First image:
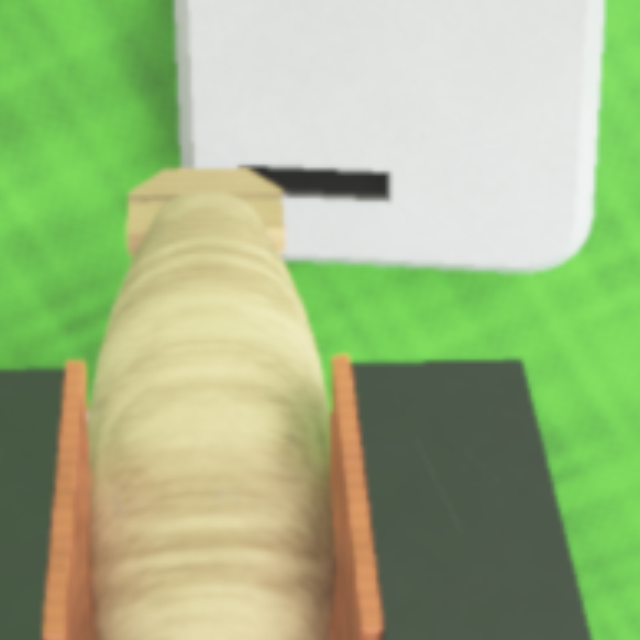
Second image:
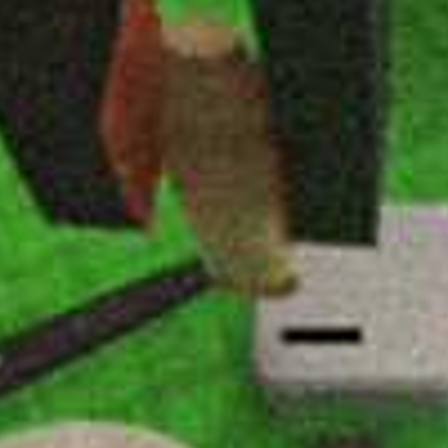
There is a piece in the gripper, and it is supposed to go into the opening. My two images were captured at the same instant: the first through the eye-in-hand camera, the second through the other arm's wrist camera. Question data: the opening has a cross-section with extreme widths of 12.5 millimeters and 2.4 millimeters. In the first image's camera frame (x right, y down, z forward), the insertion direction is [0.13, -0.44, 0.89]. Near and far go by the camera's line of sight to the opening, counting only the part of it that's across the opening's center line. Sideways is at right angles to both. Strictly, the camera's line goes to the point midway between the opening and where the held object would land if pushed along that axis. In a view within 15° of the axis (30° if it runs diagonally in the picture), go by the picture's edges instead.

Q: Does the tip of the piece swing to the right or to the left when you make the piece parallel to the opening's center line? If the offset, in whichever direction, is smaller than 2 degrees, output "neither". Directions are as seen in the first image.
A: Right

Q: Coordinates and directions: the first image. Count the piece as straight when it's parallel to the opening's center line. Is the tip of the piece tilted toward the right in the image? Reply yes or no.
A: no

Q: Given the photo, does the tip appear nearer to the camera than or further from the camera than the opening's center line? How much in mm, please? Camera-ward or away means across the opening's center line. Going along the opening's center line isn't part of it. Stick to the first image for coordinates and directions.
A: Nearer, 2.0 mm

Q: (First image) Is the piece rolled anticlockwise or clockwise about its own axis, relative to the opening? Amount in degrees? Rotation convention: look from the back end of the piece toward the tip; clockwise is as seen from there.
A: Clockwise, 1 degree

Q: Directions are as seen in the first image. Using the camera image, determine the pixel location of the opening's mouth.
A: (314, 183)

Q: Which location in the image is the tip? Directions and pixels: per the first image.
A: (205, 174)

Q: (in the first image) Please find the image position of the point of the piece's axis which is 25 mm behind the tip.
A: (208, 346)

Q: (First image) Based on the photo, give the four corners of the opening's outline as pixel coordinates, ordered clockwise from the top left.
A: (241, 167), (387, 174), (387, 198), (242, 191)

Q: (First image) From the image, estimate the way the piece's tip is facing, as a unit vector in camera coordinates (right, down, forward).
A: [-0.03, -0.45, 0.89]

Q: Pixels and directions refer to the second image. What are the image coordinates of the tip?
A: (261, 295)

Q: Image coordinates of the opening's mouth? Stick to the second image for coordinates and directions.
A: (321, 336)

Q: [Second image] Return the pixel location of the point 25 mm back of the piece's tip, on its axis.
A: (243, 220)

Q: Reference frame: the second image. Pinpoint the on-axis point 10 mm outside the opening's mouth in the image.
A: (307, 310)

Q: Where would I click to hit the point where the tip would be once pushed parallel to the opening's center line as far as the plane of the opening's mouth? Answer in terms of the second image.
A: (272, 312)

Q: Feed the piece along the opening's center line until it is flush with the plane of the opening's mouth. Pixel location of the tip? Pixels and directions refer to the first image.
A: (217, 135)

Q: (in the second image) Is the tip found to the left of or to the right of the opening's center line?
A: Left

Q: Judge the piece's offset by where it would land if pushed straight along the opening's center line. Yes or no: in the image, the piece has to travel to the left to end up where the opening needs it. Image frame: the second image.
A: No

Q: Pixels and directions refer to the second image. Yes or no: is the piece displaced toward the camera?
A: No
